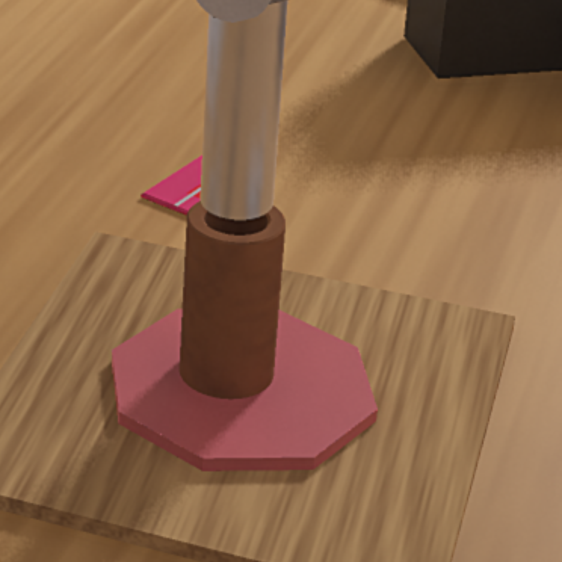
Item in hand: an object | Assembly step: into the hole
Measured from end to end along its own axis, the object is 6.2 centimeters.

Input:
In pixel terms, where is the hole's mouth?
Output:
[236, 217]
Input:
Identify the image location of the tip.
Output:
[236, 199]
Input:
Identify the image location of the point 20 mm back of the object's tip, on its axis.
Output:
[243, 90]
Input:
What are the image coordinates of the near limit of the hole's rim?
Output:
[235, 234]
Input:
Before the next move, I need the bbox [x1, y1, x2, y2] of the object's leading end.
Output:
[200, 180, 273, 219]
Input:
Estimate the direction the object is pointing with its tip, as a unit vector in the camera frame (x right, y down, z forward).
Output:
[0.01, 0.87, 0.49]
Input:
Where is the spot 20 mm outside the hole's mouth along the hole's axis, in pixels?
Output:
[242, 123]
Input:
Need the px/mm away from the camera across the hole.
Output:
2.7
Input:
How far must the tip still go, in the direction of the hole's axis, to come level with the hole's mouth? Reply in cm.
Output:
2.81 cm
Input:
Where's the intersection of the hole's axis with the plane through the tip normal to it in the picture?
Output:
[244, 83]
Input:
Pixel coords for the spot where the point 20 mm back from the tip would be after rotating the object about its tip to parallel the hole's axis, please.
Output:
[244, 87]
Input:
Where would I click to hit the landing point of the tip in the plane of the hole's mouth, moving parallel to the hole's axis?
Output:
[227, 345]
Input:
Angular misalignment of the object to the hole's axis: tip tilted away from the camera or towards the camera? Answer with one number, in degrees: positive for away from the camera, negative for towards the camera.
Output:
2
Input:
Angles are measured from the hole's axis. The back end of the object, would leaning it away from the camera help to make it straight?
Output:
Yes
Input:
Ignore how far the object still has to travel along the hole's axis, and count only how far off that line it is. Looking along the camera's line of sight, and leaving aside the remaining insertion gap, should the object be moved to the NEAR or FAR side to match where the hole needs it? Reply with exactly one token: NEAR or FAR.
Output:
FAR
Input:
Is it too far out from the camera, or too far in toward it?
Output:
Too far in toward the camera, 42.4 mm.
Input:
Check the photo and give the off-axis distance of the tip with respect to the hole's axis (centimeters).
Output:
4.24
